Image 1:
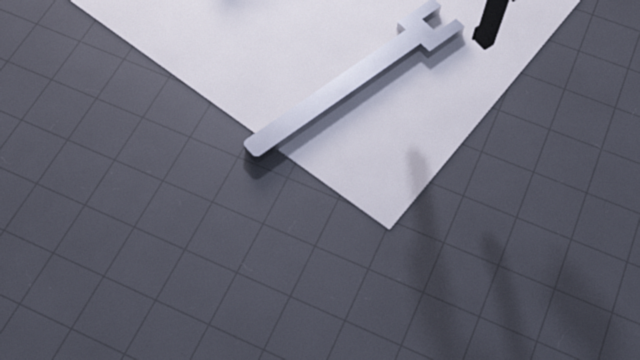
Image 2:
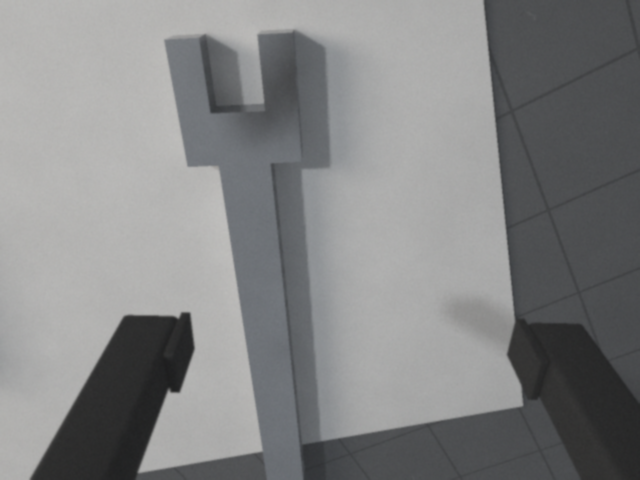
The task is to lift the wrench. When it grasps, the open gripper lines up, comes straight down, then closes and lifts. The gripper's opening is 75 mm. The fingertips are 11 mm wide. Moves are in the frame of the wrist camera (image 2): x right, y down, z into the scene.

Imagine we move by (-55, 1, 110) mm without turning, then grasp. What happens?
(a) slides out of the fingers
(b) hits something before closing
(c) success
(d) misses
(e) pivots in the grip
c

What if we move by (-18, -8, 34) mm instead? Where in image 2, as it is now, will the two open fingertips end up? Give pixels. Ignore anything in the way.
(160, 284) and (408, 288)

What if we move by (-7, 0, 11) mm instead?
(178, 322) and (468, 328)

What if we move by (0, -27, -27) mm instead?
(155, 206) and (566, 214)

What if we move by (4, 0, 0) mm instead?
(212, 330) and (529, 336)

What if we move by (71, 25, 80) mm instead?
(423, 358) and (613, 362)

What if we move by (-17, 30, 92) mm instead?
(208, 361) and (388, 365)
